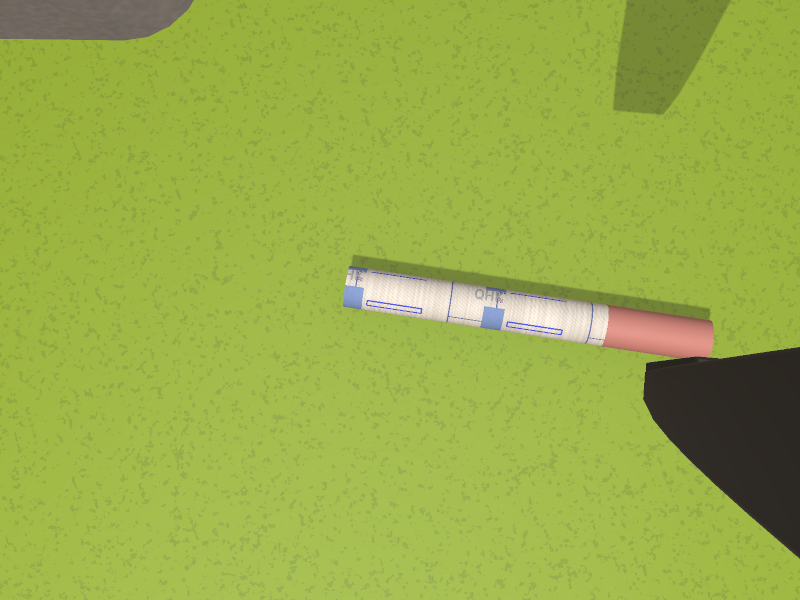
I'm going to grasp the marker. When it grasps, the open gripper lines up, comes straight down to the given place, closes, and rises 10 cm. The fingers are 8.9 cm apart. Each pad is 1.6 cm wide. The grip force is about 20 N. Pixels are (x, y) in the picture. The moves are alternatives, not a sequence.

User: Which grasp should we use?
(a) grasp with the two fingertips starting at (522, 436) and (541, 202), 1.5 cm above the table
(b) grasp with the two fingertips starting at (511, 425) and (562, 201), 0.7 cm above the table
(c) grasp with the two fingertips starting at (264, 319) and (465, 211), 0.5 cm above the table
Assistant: (b)
